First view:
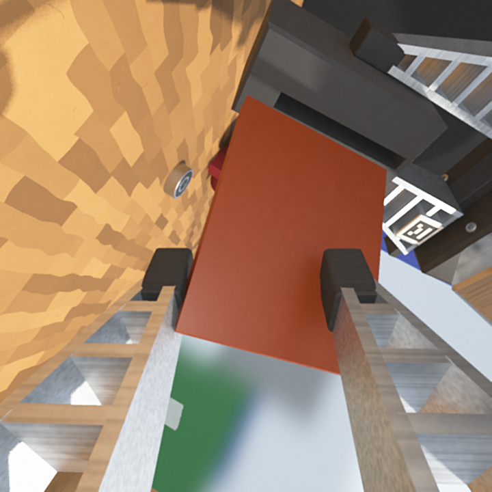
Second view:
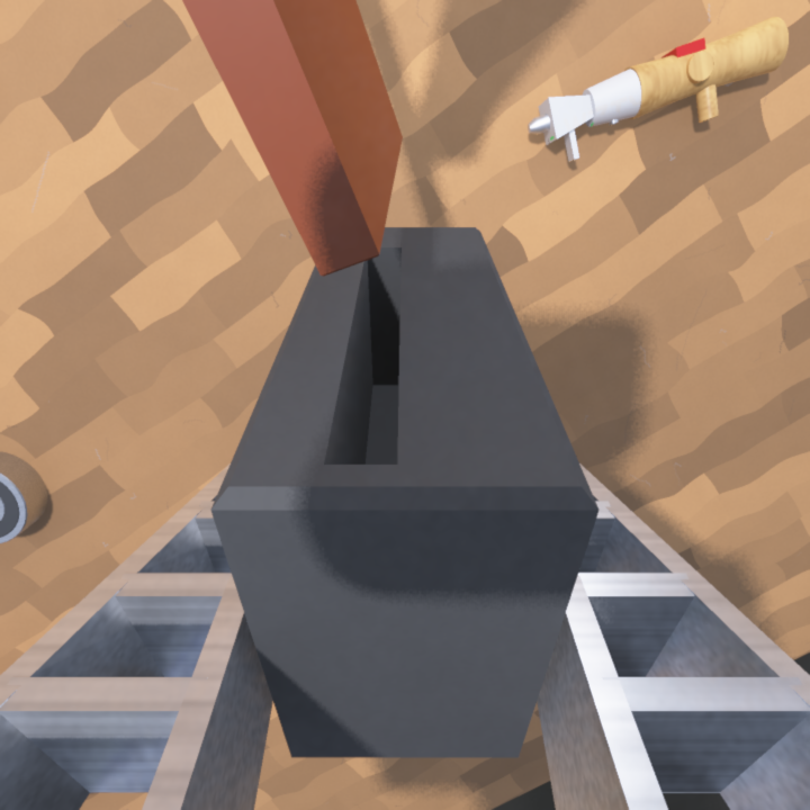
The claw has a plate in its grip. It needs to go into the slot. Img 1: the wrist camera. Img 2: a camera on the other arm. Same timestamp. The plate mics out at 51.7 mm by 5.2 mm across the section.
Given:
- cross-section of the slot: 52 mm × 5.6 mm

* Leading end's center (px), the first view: (318,139)
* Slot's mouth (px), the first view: (342,134)
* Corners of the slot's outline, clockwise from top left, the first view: (281,91), (406,158), (394,170), (273,107)
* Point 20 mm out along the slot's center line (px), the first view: (349,166)
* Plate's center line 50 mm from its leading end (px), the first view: (290,292)
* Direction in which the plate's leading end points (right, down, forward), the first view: [0.23, -0.91, 0.35]
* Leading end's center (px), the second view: (375,185)
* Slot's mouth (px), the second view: (376,316)
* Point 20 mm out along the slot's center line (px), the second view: (369,125)
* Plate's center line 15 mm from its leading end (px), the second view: (320,43)
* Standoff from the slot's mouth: 12.4 mm
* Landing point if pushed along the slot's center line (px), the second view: (378,282)
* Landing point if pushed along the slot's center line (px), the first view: (316,120)
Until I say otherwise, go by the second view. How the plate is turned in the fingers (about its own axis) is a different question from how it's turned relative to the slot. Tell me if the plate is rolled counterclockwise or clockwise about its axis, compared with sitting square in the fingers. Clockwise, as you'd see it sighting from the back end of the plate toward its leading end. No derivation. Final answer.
Clockwise
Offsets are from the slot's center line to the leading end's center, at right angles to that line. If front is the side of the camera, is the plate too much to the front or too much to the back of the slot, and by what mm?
Too much to the back, 10.7 mm.
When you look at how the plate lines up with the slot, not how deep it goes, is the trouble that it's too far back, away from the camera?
Yes
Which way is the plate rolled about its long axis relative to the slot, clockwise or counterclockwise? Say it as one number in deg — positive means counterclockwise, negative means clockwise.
-2
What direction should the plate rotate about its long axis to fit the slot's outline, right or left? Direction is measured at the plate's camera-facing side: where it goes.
Right
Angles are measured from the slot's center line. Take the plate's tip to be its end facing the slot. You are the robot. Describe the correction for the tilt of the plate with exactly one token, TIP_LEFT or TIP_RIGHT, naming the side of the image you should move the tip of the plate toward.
TIP_LEFT
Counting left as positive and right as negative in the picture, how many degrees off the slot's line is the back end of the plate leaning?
21°
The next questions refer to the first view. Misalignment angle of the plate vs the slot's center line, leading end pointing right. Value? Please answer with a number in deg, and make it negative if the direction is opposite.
13
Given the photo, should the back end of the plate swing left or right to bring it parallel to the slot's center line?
Right
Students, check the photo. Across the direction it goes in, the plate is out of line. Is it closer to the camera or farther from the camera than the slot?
Closer
